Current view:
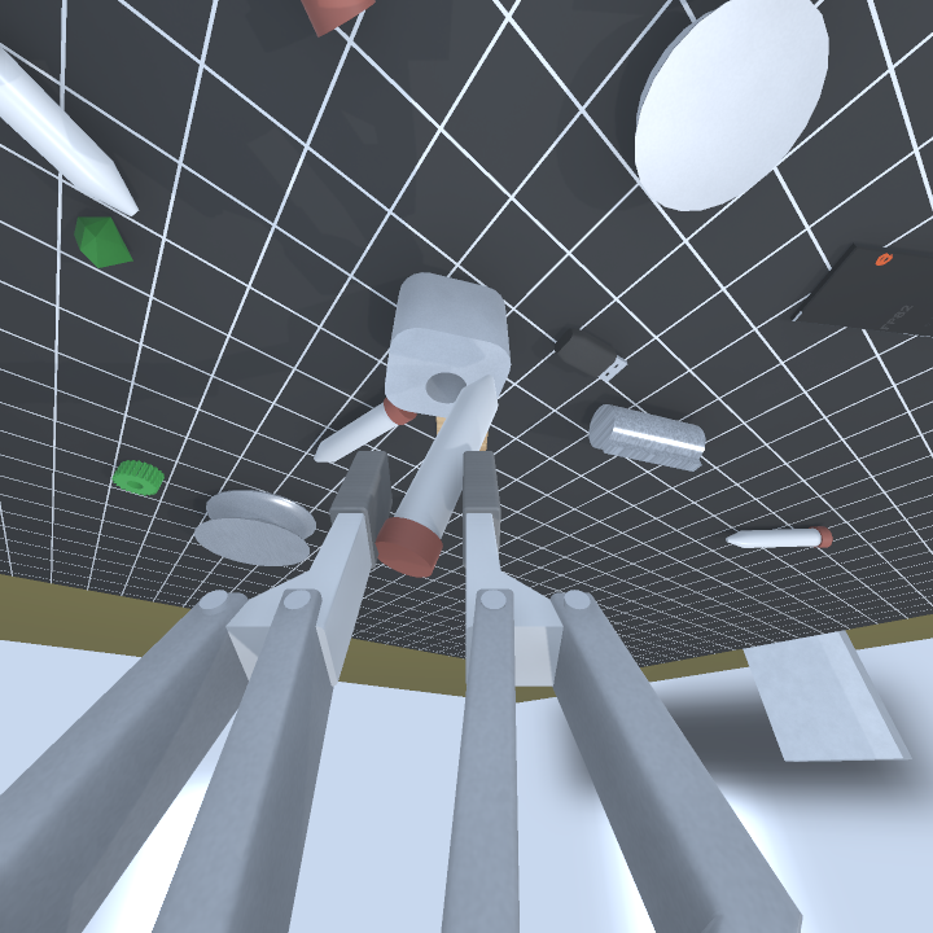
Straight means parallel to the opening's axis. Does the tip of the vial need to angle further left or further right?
Further left
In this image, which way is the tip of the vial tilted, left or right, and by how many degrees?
Right, 19.2 degrees
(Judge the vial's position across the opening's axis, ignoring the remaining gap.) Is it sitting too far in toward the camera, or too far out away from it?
Too far in toward the camera
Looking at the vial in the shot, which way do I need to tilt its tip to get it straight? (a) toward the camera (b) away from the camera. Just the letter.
a
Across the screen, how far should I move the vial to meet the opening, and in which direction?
17.7 mm to the left
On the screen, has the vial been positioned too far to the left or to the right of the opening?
It has been positioned too far to the right.
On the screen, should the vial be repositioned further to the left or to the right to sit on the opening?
It should be repositioned further to the left.
